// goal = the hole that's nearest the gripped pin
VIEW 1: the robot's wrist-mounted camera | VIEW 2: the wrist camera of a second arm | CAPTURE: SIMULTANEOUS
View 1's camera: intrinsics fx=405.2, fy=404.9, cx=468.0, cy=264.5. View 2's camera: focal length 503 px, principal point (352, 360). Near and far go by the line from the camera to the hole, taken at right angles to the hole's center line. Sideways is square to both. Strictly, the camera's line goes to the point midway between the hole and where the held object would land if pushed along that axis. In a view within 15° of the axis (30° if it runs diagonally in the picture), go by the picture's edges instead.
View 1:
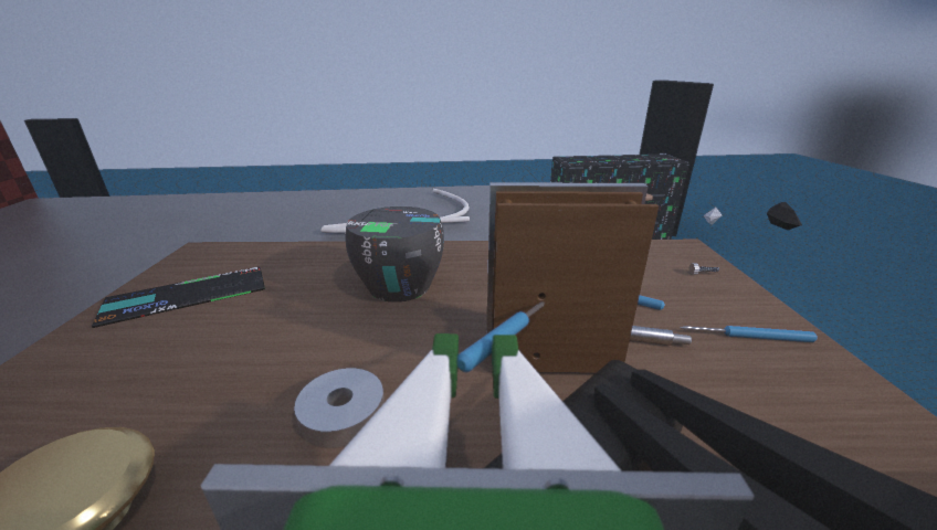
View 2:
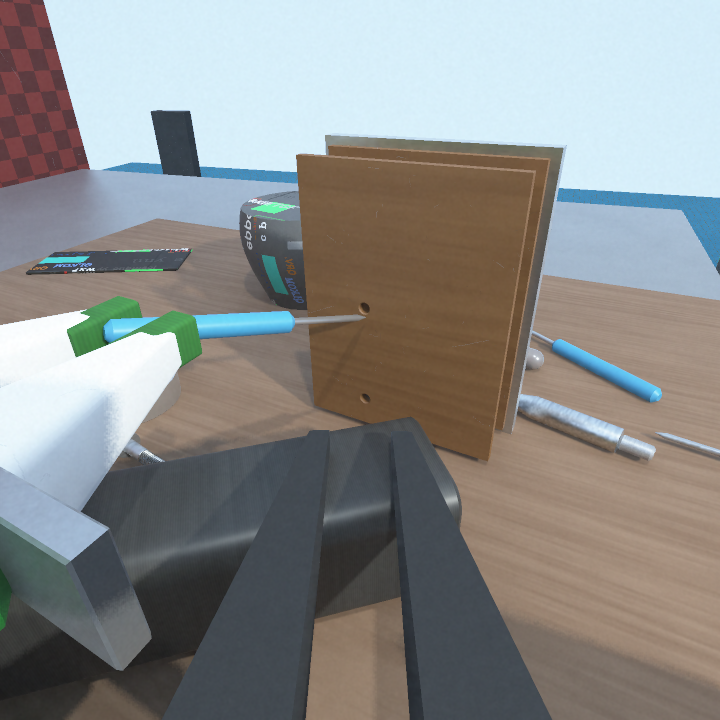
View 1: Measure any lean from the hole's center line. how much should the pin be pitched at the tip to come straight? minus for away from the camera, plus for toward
+22°

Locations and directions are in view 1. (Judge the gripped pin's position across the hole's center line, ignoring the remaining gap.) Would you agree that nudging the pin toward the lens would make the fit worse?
No

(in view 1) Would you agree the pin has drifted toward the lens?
No

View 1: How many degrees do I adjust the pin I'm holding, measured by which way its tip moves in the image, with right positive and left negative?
-23°

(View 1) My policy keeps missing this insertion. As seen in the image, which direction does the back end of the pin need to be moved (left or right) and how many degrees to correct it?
Right, 23 degrees
